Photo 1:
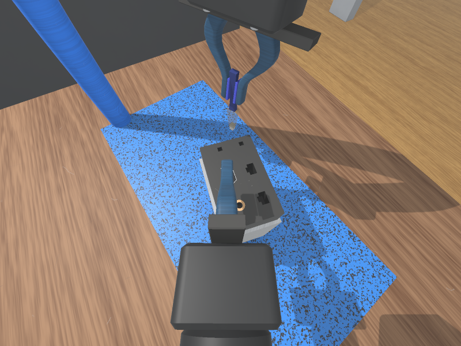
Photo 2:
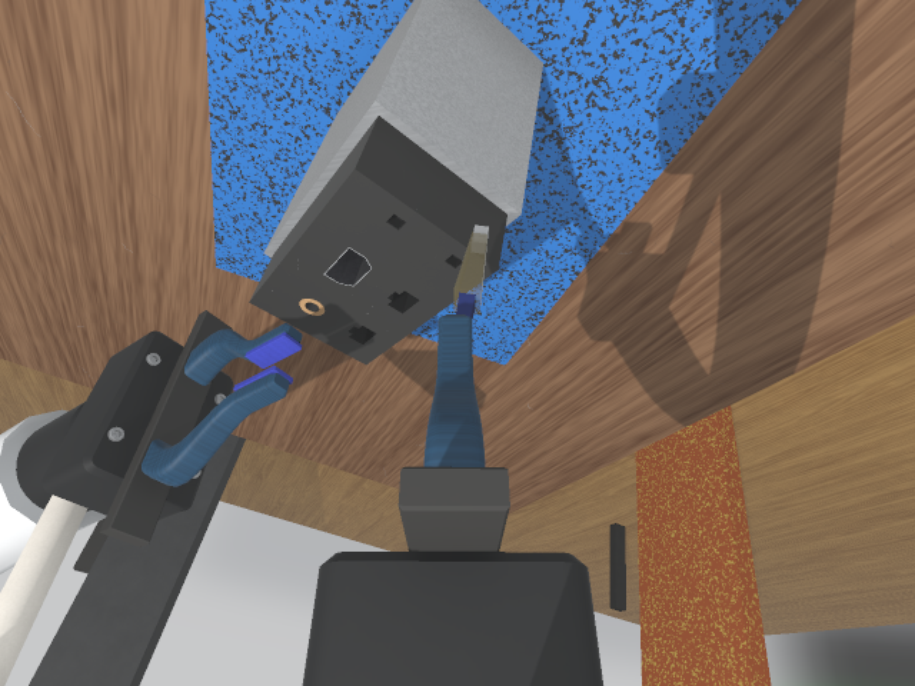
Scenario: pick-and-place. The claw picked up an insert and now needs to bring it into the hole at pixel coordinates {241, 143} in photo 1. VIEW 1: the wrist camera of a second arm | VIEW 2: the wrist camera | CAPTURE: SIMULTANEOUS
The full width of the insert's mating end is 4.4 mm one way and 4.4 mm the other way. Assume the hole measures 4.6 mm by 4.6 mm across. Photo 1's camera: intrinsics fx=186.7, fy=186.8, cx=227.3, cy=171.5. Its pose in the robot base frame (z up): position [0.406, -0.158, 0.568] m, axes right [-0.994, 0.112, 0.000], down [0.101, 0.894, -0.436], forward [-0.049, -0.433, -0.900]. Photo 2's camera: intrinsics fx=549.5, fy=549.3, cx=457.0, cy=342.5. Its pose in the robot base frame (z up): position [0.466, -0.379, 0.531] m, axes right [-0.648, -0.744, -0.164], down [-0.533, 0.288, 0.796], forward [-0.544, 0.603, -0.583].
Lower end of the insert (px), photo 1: (232, 128)
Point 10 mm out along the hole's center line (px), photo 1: (241, 138)
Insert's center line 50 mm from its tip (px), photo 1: (233, 91)
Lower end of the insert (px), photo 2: (481, 230)
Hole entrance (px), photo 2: (454, 261)
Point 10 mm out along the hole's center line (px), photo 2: (449, 283)
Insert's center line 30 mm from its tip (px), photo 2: (466, 303)
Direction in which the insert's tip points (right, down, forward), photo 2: [0.16, -0.80, 0.58]
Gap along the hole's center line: 2.9 mm
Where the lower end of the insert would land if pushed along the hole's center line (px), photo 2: (482, 224)
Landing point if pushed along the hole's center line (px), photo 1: (232, 130)

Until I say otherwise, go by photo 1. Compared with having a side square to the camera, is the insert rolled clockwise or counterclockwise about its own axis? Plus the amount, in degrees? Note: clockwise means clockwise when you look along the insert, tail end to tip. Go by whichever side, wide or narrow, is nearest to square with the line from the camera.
Can't tell exactly from this view: probably between 55° clockwise and 15° counterclockwise. A closer look or another angle would help.

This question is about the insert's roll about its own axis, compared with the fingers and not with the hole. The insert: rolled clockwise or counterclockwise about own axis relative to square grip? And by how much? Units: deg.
Unclear from this view: probably between 15° clockwise and 17° counterclockwise. I'd look again from closer, or from another side.

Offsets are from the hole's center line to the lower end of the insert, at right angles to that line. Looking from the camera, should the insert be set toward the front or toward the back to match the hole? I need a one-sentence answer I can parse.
It should be set toward the front.

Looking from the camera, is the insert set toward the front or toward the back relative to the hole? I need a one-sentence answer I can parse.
It is set toward the back.
